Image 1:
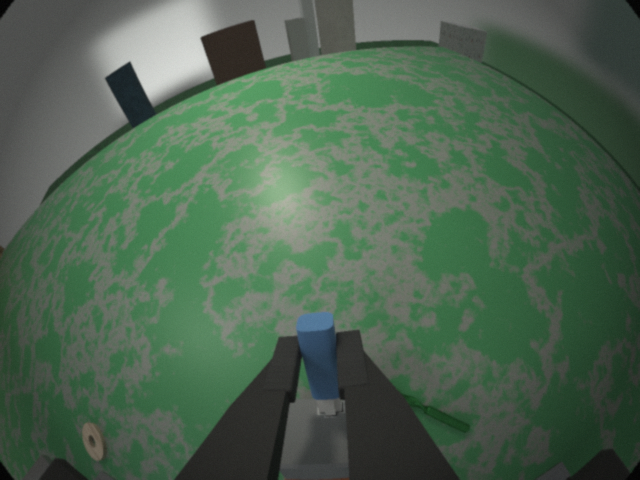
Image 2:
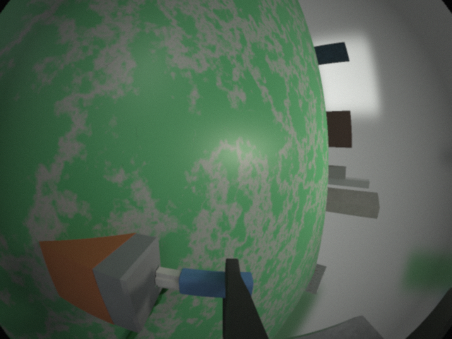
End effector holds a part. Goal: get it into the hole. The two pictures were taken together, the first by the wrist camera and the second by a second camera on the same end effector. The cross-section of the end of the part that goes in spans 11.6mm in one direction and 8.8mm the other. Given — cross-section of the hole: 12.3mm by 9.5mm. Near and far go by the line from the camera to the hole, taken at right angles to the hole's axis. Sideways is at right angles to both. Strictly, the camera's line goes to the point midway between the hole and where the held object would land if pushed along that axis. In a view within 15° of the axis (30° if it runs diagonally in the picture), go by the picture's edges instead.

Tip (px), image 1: [330, 407]
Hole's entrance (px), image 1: [331, 407]
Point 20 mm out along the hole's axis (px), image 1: [326, 383]
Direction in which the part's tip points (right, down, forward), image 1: [0.14, 0.97, 0.22]
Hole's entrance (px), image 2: [157, 276]
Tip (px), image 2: [157, 276]
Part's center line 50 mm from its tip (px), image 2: [239, 285]
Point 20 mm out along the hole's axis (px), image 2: [189, 282]
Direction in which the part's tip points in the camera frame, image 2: [-1.00, -0.06, -0.02]
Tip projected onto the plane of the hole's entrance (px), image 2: [157, 276]
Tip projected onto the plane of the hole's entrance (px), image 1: [330, 407]
